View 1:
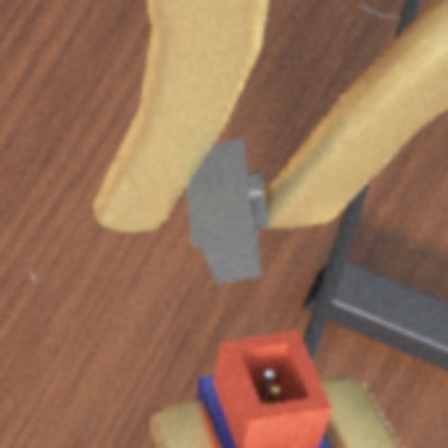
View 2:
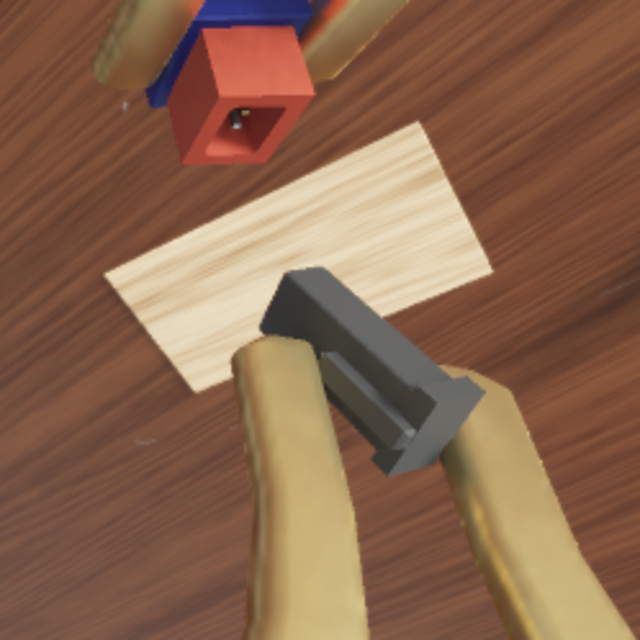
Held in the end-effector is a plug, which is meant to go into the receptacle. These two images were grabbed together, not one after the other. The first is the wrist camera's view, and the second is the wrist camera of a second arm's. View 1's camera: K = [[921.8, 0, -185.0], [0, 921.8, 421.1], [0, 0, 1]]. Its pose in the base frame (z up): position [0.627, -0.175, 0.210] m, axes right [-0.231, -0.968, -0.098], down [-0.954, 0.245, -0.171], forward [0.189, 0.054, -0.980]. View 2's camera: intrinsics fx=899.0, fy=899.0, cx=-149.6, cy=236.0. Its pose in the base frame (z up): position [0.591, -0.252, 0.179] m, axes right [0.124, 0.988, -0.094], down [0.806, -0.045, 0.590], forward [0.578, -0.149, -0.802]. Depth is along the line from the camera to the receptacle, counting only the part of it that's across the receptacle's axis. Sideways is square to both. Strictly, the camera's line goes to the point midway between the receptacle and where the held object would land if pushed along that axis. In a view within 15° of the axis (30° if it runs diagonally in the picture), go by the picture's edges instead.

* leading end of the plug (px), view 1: (235, 247)
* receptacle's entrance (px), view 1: (274, 374)
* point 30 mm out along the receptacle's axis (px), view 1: (323, 188)
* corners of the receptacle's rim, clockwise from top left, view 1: (239, 351), (287, 343), (310, 398), (261, 406)
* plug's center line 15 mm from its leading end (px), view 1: (221, 204)
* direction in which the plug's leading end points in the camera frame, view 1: [0.49, 0.14, 0.86]
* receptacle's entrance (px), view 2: (244, 131)
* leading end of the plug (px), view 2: (288, 296)
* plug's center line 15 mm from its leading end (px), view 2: (399, 401)
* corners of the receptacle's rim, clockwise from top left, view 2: (231, 107), (288, 106), (255, 154), (202, 155)
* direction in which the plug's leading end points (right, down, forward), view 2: [-0.31, -0.59, 0.75]
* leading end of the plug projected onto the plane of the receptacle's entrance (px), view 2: (254, 172)
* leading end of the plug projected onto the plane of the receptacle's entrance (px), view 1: (220, 331)
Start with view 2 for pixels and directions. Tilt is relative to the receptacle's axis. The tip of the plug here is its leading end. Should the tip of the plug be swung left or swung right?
It should be swung right.
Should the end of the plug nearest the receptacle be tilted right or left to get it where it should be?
right
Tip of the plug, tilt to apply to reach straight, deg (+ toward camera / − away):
12.6°
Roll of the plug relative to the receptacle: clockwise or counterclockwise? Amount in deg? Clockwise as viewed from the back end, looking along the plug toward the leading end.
clockwise, 10.1°
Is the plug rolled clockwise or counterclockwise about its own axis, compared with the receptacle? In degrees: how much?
clockwise, 10.1°
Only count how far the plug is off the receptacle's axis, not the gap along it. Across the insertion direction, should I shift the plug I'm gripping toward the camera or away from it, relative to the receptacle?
I should shift it toward the camera.
